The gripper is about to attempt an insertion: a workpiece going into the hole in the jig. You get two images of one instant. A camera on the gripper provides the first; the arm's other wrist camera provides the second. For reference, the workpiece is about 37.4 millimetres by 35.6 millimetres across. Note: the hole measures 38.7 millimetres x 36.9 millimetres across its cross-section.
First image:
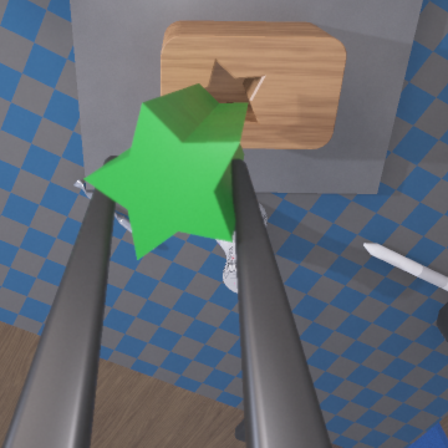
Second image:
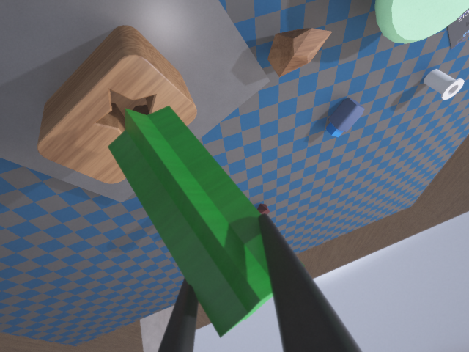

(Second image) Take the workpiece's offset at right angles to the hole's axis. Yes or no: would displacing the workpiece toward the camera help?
No

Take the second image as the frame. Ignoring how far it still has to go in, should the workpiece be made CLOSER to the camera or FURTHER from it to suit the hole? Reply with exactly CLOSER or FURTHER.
FURTHER

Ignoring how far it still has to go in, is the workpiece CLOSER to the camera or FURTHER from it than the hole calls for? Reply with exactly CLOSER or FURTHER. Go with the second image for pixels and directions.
CLOSER

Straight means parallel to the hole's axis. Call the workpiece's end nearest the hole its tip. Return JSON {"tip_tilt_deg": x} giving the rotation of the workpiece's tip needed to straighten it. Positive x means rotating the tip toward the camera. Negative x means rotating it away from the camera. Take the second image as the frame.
{"tip_tilt_deg": -5}

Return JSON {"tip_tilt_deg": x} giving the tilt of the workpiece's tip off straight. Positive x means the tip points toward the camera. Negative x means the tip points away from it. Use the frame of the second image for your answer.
{"tip_tilt_deg": 5}

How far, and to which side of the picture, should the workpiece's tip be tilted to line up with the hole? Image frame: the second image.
17° to the right

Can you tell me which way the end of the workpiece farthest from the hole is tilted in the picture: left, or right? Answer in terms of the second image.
Right

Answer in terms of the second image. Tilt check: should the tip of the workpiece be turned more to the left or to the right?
right

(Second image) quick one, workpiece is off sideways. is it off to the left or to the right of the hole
to the right

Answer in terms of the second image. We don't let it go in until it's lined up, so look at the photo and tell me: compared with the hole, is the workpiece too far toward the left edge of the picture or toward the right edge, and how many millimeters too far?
Toward the right edge, 5.6 mm
